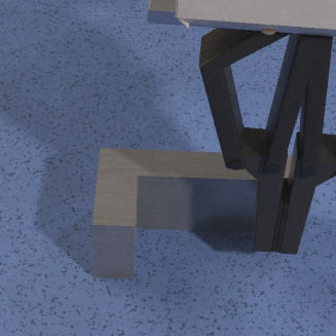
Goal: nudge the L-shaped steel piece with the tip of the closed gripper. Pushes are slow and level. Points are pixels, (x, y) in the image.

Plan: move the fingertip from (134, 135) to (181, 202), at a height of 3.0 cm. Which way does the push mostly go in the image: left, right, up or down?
down

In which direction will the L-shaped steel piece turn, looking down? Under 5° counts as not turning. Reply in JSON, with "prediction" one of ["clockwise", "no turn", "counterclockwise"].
{"prediction": "counterclockwise"}
